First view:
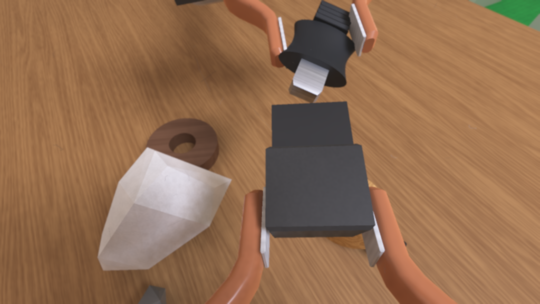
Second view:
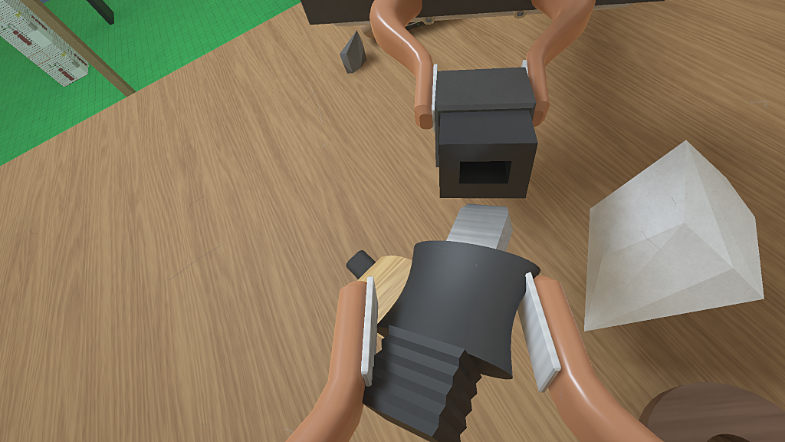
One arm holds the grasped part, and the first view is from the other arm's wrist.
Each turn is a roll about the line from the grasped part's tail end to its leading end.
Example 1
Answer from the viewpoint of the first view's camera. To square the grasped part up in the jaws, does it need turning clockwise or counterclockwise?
counterclockwise
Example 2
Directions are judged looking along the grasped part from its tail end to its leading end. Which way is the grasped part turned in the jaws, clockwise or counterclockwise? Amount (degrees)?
counterclockwise, 21 deg
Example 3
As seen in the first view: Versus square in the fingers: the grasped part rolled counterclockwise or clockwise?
clockwise
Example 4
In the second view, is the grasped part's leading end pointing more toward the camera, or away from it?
away
